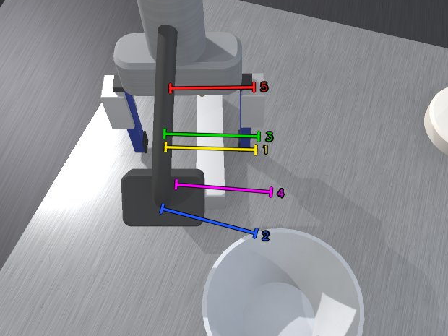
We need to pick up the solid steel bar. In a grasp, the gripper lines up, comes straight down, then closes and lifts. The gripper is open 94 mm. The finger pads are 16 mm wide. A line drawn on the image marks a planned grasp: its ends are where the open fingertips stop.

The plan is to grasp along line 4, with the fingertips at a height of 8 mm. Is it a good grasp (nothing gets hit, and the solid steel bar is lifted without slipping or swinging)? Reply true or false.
false
